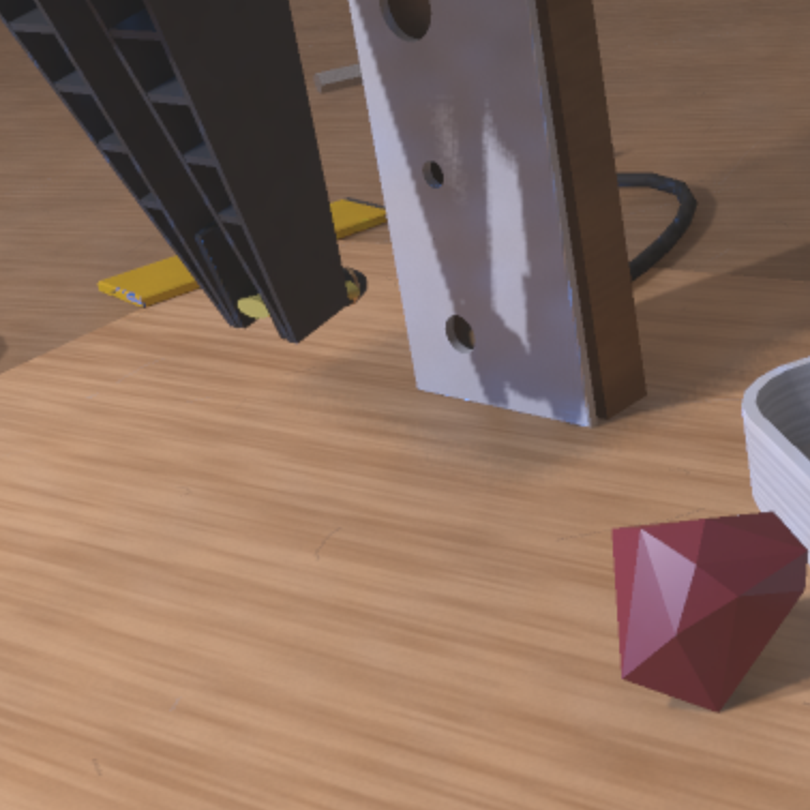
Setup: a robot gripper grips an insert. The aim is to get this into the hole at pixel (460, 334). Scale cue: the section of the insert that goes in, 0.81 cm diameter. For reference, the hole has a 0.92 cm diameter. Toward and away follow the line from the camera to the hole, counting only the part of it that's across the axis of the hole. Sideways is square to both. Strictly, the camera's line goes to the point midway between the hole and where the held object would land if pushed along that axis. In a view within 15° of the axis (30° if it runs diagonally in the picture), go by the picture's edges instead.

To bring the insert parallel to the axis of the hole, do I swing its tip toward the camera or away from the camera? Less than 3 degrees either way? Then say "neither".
neither
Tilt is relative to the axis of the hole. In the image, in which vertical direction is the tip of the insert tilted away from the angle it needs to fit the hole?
Down
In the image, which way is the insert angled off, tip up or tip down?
Tip down
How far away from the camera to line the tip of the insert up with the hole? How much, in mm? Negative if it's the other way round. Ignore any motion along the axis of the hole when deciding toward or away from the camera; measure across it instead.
8.9
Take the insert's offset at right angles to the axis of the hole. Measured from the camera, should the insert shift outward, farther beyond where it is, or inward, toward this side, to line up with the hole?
Outward
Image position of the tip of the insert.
(360, 282)
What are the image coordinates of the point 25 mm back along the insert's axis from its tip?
(258, 307)
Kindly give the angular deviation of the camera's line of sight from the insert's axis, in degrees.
54 degrees
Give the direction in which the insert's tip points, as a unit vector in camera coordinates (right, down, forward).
[0.67, -0.14, 0.73]
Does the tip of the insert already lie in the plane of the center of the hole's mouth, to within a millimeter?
no
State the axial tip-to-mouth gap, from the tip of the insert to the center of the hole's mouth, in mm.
24.8 mm
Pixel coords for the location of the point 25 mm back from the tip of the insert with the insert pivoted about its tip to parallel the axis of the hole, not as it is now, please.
(266, 325)
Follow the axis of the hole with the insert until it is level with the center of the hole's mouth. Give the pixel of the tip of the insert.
(445, 244)
